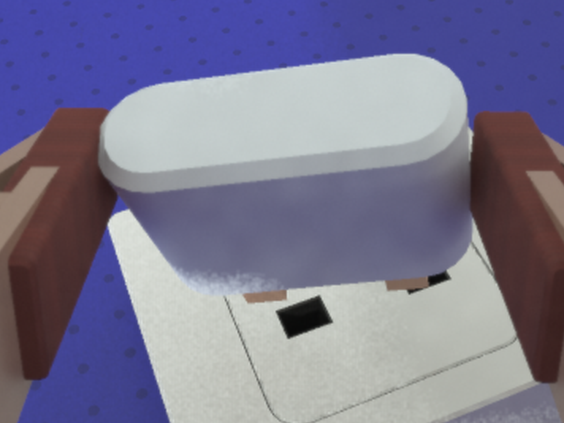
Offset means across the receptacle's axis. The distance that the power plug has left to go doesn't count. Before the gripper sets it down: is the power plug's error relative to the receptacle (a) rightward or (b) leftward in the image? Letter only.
b
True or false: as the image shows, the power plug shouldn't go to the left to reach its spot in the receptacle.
True
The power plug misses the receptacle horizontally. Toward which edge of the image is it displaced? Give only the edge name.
left
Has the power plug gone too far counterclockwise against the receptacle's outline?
No
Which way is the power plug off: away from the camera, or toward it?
toward
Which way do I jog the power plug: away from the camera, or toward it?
away
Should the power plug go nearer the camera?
No
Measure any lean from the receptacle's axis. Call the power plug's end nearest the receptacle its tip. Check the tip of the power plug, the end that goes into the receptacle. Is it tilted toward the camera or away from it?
Away from it
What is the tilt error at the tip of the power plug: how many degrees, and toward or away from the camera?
10° away from the camera
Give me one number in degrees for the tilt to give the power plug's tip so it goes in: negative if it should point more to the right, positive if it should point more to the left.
+8°
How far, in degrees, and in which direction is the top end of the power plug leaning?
8° to the left
